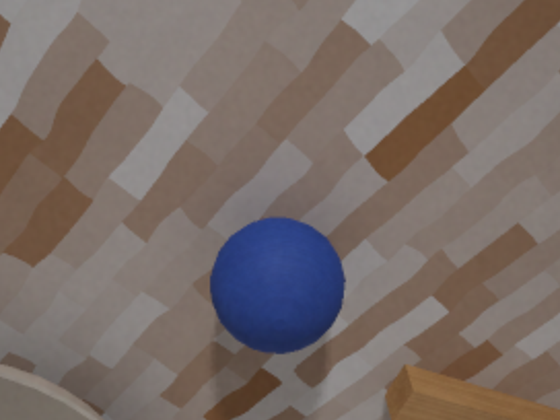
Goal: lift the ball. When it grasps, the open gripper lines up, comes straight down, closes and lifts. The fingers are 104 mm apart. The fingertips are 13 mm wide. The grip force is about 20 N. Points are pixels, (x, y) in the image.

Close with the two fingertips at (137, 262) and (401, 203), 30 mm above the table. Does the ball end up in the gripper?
No
